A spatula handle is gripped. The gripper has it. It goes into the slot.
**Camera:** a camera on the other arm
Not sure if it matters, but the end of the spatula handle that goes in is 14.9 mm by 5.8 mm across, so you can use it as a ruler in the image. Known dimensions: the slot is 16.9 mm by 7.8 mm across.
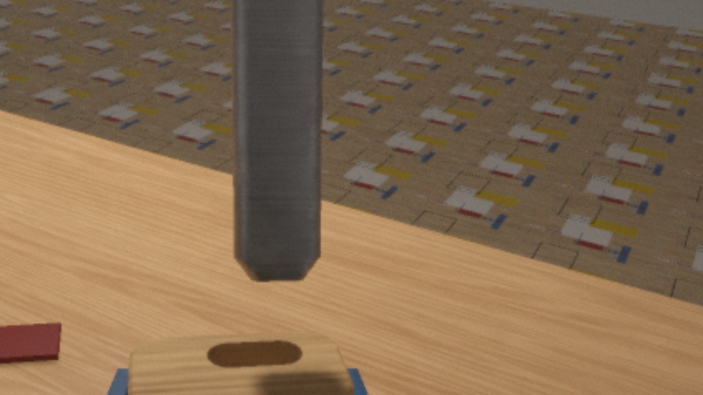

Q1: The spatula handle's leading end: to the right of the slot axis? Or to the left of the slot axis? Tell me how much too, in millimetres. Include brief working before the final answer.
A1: Leading end at (277, 280), slot at (254, 353)
Gap along the axis ≈ 12.5 mm
Pushed straight in, it lands at (274, 342)
Its miss has a component of 19.2 px to the right
Scale that way ≈ 5.63 px/mm
Offset = 19.2 / 5.63 = 3.4 mm
Final answer: Right, 3.4 mm
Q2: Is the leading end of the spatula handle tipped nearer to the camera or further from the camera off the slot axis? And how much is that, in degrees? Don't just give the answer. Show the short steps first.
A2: If it were straight, the spatula handle would be seen about 62° from end-on
It's seen about 84° from end-on
Its rear end leans 84 - 62 = 22° further from the camera, so its leading end points nearer to the camera
Final answer: Nearer, 22°
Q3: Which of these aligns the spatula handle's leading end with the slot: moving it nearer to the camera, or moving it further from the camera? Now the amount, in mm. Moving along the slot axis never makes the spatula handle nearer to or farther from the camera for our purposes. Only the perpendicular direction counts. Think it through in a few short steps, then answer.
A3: Leading end at (277, 280), slot at (254, 353)
Gap along the axis ≈ 12.5 mm
Pushed straight in, it lands at (274, 342)
Its miss has a component of 12.4 px further from the camera
Scale that way ≈ 3.06 px/mm
Offset = 12.4 / 3.06 = 4.1 mm
Final answer: Nearer, 4.1 mm
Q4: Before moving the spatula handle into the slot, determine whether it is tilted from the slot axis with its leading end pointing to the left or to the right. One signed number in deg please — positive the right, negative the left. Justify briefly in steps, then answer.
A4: Leading end at (277, 280)
30 mm back along its center line: (277, 97)
If it were straight, that would be at (285, 102)
The difference has a component of 8.0 px to the left
At about 6.4 px/mm, that's 8.0 / 6.4 = 1.2 mm
Its rear end leans asin(1.2 / 30) = 2° that way, so its leading end points to the right
Final answer: 2
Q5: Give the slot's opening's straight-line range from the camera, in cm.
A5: 13.0 cm
